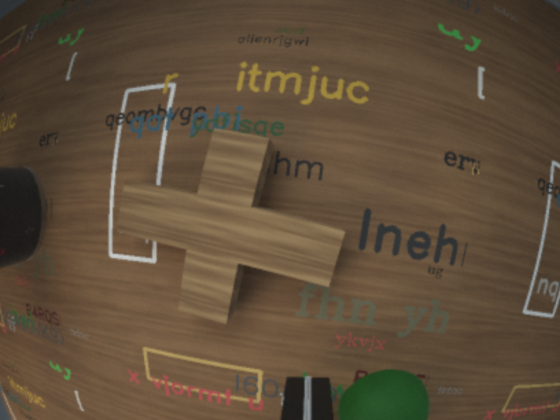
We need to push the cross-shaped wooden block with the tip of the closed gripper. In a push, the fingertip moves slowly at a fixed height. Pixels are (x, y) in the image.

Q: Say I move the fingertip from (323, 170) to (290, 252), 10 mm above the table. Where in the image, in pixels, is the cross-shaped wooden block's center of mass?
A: (222, 226)

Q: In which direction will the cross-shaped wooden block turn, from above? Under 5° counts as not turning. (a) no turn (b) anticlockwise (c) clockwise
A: c
